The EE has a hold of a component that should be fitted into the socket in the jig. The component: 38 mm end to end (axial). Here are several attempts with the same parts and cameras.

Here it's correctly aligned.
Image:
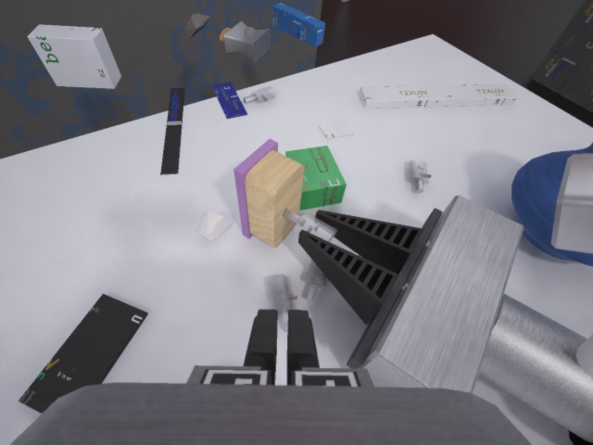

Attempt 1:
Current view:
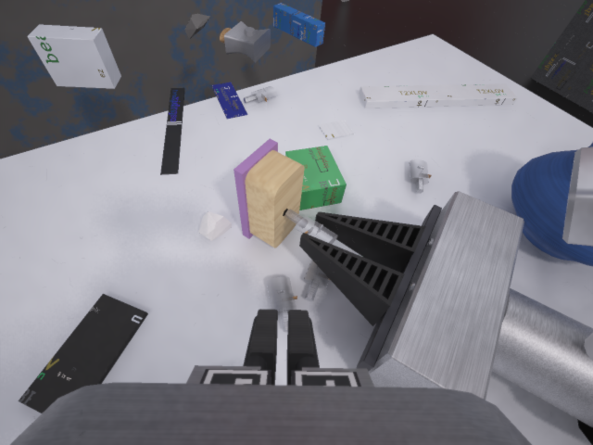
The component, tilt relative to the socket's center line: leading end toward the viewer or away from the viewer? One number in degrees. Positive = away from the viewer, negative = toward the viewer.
+2.0
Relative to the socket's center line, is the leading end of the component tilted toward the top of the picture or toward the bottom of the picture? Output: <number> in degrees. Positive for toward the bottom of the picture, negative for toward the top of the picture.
-3.5
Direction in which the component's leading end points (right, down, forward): [-0.78, -0.54, 0.31]

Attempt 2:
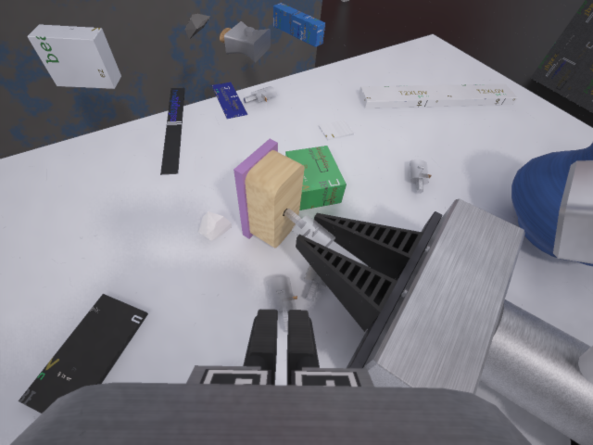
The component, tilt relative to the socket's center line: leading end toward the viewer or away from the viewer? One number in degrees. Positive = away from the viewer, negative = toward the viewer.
+1.8
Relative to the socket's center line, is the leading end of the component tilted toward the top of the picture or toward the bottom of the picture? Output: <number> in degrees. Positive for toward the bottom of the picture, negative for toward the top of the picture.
-9.1
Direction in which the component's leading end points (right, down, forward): [-0.72, -0.62, 0.30]

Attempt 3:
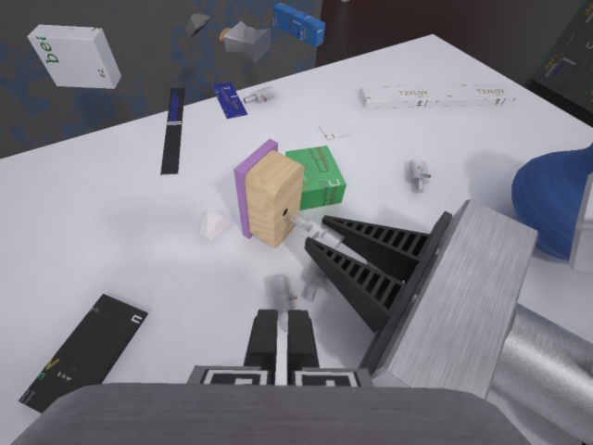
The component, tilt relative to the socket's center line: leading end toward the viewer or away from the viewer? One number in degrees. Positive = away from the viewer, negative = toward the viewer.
+1.1
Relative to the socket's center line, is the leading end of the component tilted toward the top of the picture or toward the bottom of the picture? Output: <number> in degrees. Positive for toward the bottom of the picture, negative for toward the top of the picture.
-1.8
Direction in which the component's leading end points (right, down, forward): [-0.80, -0.52, 0.30]

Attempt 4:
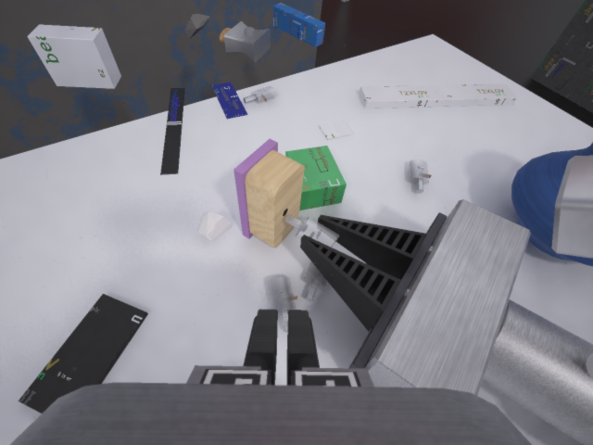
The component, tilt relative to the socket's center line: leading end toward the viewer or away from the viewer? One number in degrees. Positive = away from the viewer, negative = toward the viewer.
-3.5
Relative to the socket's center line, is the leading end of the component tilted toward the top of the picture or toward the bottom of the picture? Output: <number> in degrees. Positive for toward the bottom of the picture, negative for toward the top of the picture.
-0.2
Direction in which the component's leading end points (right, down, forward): [-0.83, -0.50, 0.22]
